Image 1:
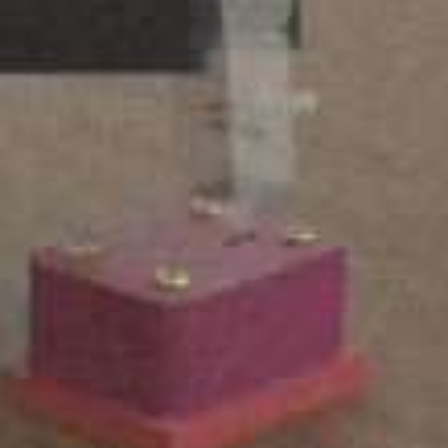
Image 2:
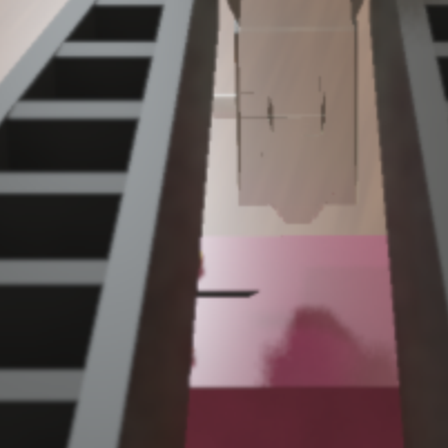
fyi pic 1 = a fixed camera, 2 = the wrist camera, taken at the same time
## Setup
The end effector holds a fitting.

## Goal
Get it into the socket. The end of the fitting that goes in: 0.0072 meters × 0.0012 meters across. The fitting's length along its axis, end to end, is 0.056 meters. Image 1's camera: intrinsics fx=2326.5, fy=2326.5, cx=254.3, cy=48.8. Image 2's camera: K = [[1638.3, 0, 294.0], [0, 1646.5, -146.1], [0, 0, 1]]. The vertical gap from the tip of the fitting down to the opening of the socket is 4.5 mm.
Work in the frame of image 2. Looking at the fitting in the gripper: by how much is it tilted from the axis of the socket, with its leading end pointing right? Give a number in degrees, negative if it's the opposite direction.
1
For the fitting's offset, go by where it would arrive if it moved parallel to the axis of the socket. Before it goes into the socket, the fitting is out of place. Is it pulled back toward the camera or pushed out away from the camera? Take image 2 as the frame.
Pushed out
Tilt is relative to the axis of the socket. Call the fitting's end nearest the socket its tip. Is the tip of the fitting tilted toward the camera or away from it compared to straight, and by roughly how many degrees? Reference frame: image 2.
Away from the camera, 5°
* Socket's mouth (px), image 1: [241, 239]
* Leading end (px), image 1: [238, 228]
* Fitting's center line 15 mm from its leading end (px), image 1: [233, 110]
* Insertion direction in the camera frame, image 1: [-0.03, 0.97, 0.24]
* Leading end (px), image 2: [298, 222]
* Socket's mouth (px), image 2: [221, 294]
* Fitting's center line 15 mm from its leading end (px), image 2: [296, 91]
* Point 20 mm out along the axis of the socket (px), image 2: [218, 106]
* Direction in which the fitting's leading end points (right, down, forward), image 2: [0.01, 0.93, 0.37]
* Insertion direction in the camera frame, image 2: [0.00, 0.96, 0.28]
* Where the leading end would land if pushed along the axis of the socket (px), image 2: [298, 262]
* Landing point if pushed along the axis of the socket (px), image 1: [237, 262]
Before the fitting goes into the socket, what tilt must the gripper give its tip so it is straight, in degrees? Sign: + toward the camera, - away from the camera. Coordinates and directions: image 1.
-4°
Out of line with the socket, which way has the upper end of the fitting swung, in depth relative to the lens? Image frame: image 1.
Away from the lens
